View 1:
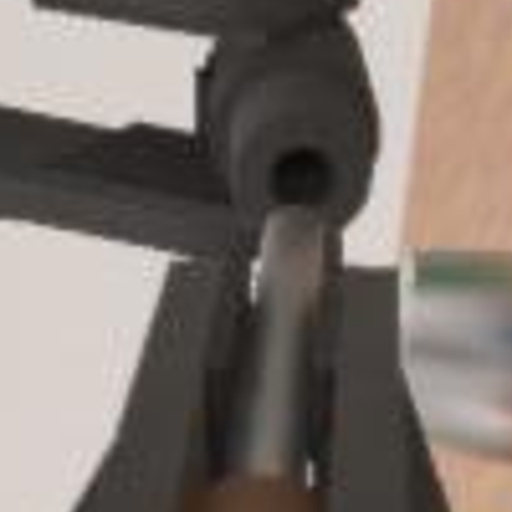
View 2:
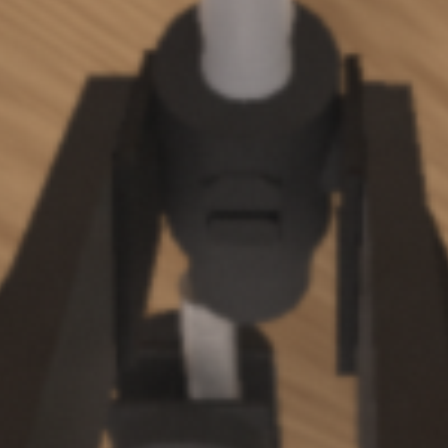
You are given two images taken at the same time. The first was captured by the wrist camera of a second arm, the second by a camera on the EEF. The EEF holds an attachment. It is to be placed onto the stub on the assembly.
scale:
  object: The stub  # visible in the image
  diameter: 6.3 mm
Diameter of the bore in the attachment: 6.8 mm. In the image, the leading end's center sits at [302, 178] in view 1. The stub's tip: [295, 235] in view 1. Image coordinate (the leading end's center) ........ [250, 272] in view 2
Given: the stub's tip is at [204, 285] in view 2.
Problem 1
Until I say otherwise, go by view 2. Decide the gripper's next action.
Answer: Swing the attachment's rear end 5° away from the viewer, pivoting on its leading end. Move the attachment 5.3 mm to the left. Then push it straight on.
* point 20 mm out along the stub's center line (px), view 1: [303, 174]
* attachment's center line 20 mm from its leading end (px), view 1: [293, 118]
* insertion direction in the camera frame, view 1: [0.07, 0.46, -0.88]
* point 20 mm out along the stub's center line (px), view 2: [195, 175]
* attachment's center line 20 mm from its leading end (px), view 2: [248, 174]
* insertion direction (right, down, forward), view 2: [-0.07, 0.56, 0.83]
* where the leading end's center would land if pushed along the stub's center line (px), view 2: [250, 282]
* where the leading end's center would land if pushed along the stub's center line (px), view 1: [301, 185]
